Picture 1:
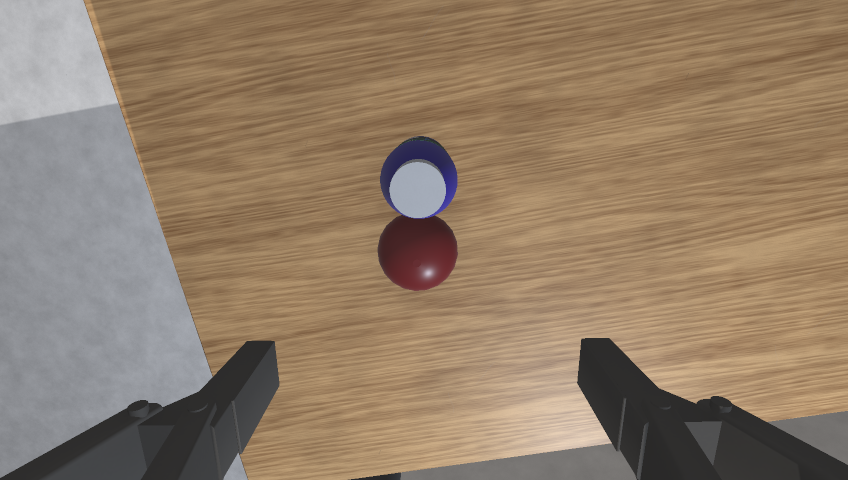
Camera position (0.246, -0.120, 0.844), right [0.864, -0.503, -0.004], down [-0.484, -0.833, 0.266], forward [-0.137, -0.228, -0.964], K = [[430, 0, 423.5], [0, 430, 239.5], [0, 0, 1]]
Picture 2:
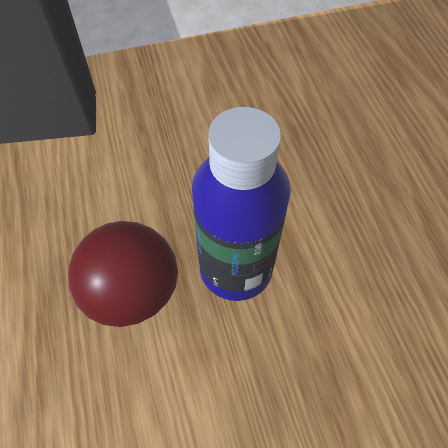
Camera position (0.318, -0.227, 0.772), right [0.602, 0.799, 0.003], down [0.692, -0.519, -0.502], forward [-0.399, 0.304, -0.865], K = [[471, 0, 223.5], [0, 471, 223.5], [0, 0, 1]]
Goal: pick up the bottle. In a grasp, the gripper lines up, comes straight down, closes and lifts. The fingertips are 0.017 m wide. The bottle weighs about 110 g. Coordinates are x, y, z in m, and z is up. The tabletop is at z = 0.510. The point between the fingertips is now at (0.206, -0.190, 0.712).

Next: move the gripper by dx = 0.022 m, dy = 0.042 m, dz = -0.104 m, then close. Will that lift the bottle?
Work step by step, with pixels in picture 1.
Open fingertips: (328, 184) and (517, 182)
Their height above the table: 0.099 m
Way in: clear.
The fingers overlap it by 0.023 m from their tips.
Width at the pads: 0.030 m
Once gripped, the pads press on it about 25° from head-on.
Weight: about 110 g
Center of mass: (419, 174), 0.001 m horizontally from the middle of where it's gripped
The pads can hold that.
Answer: Yes.
